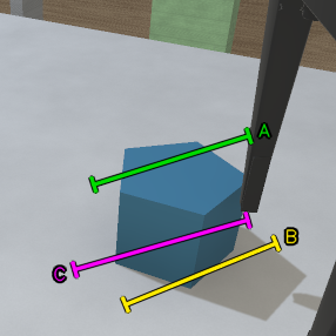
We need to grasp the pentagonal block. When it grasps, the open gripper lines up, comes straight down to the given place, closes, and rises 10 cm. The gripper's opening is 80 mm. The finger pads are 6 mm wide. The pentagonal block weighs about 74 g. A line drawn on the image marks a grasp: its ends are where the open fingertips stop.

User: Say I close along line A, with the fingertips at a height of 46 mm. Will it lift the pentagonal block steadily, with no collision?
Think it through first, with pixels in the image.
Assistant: Open fingertips: (93, 184) and (249, 135)
Way in: clear.
Between the pads: nothing. They close 6 mm short of it.
Answer: No
